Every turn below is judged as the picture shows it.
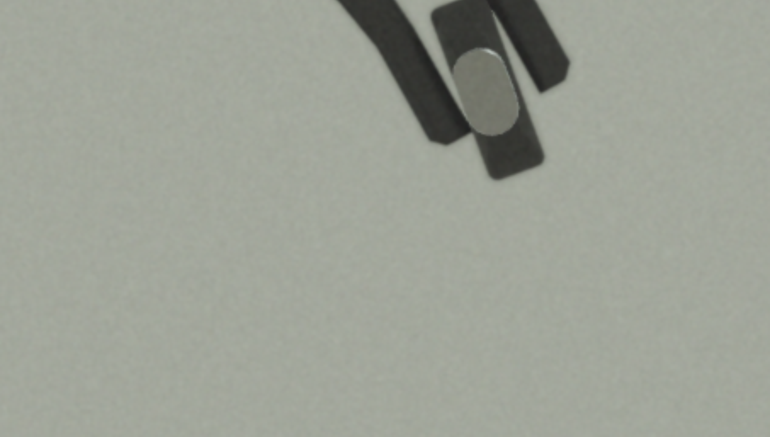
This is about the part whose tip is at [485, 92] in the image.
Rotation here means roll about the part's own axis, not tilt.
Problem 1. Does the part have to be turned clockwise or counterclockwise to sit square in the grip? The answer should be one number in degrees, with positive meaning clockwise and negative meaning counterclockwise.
-9
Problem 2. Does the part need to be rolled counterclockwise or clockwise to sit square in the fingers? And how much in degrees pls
counterclockwise, 9°
